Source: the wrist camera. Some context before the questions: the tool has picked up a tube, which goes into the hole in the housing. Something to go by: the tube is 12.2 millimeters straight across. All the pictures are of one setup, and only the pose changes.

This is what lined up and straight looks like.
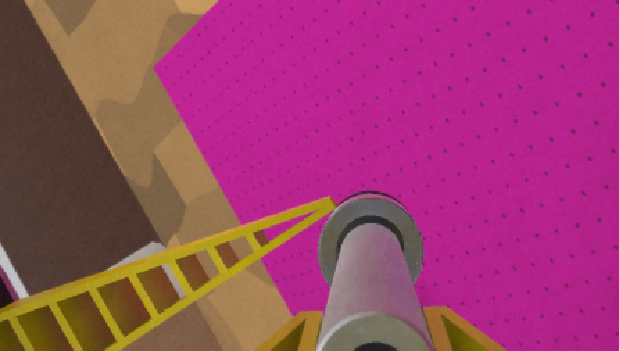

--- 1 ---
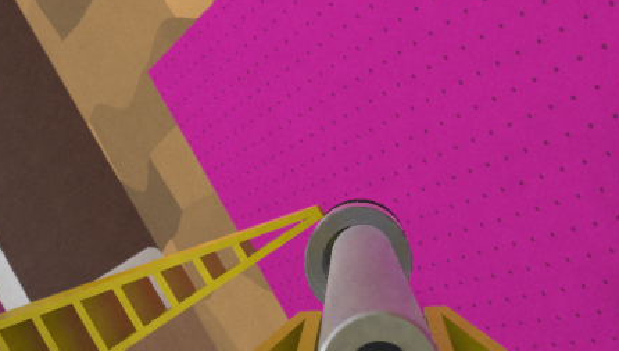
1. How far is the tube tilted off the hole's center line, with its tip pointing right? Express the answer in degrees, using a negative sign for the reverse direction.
-1
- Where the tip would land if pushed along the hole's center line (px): x=362, y=254
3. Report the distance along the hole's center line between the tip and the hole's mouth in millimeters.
Hard to tell when looking along the axis: about 0 to 12 mm. A look from the side would settle it.

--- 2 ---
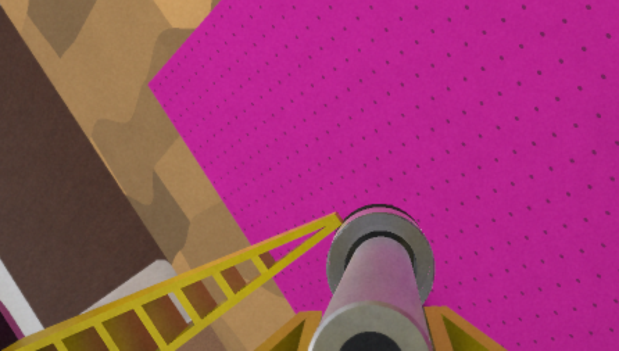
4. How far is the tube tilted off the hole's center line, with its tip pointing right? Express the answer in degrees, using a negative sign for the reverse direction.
2
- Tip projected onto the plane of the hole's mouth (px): x=380, y=268
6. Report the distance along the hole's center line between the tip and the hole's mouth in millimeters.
Hard to tell when looking along the axis: about 0 to 10 mm. A look from the side would settle it.

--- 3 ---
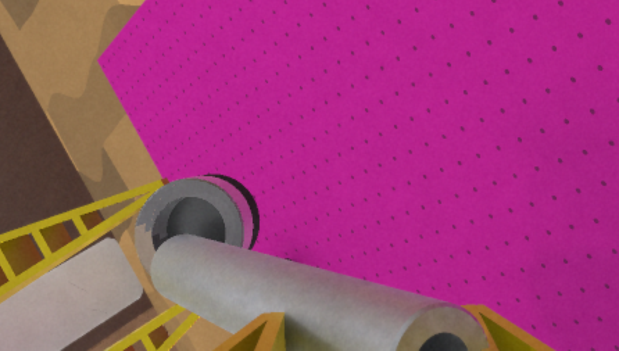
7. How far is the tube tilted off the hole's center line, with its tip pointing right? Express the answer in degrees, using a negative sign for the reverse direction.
-29
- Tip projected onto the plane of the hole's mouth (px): x=189, y=262
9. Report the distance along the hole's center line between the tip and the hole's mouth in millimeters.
Hard to tell when looking along the axis: about 0 to 16 mm. A look from the side would settle it.

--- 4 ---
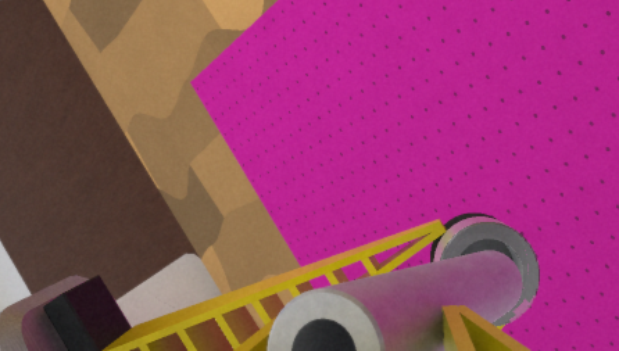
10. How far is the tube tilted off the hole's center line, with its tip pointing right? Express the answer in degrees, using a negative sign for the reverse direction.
19
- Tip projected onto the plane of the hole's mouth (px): x=479, y=270
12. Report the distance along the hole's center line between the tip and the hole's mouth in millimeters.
Hard to tell when looking along the axis: about 8 to 27 mm. A look from the side would settle it.

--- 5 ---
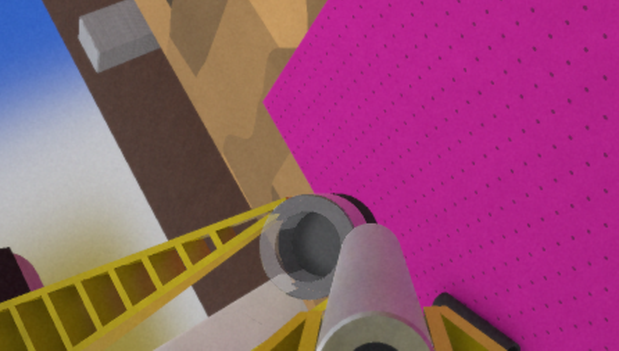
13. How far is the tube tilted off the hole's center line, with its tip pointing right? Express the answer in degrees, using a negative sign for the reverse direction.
-12
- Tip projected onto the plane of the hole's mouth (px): x=378, y=251
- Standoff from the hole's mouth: 7.4 mm

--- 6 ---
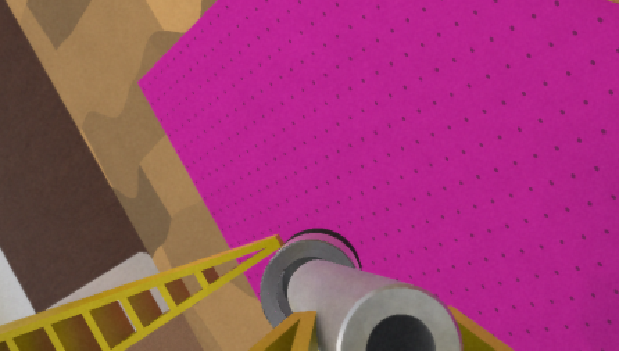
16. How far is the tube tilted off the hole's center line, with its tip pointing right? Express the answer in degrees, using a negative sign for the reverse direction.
-8
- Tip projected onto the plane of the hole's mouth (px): x=322, y=279
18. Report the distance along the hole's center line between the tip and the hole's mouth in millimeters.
Hard to tell when looking along the axis: about 6 to 25 mm. A look from the side would settle it.

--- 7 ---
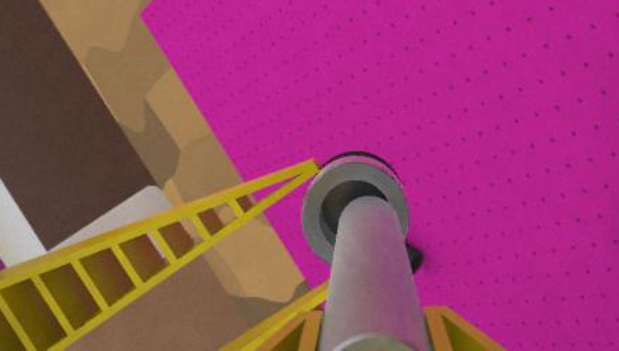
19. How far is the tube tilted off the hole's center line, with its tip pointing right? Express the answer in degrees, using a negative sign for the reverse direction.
0
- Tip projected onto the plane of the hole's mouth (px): x=369, y=226
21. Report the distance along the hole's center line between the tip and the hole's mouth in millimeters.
Hard to tell when looking along the axis: about 0 to 10 mm. A look from the side would settle it.
